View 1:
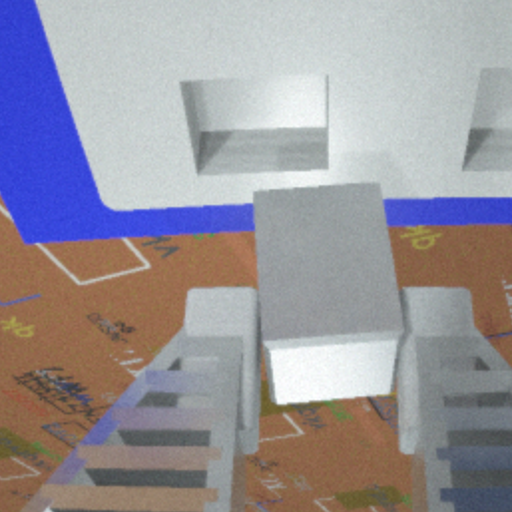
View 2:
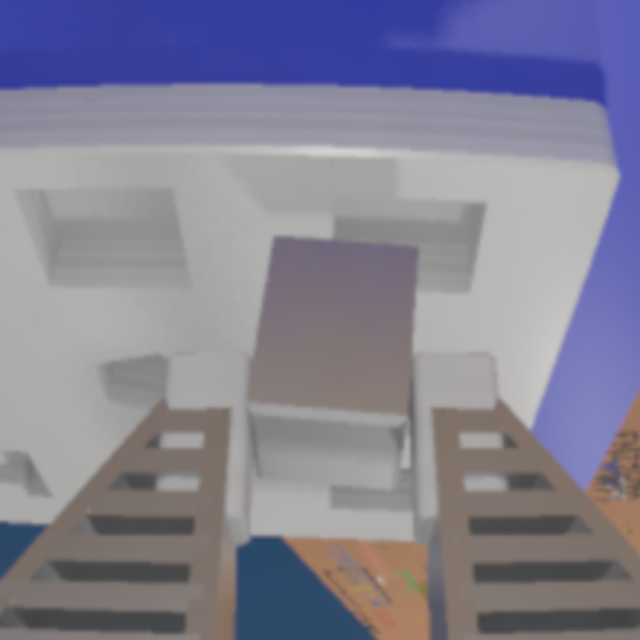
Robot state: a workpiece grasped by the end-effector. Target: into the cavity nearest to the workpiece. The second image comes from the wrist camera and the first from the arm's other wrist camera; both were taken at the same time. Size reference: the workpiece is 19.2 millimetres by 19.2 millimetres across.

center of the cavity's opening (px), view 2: (405, 247)
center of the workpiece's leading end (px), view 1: (316, 219)
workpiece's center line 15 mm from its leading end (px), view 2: (335, 369)
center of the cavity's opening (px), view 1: (258, 127)
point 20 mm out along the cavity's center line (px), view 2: (405, 355)
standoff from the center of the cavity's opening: 13 mm
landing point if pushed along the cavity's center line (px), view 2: (348, 210)
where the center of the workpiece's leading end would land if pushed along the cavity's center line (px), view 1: (314, 159)
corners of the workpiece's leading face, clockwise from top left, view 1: (259, 190), (372, 181), (368, 246), (266, 254)

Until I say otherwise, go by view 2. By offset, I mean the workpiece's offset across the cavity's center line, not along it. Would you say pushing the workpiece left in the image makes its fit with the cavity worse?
Yes

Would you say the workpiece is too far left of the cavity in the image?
Yes
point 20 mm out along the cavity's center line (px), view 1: (257, 225)
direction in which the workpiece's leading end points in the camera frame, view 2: [0.10, -0.87, 0.47]
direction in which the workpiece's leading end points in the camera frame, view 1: [-0.10, -0.88, 0.46]

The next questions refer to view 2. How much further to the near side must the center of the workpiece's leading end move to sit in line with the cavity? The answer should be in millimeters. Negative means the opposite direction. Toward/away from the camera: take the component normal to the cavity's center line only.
-9

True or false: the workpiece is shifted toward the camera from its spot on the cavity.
True
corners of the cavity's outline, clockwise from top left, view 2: (332, 195), (487, 202), (469, 294), (332, 288)

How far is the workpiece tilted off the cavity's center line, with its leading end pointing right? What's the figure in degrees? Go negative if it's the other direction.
3

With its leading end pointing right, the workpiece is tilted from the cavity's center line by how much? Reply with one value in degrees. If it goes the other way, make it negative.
3
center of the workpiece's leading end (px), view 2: (345, 279)

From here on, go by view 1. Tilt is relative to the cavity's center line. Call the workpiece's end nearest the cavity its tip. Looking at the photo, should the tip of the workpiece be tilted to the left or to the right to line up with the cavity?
To the right.

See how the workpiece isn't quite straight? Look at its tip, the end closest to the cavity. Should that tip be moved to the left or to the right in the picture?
Right
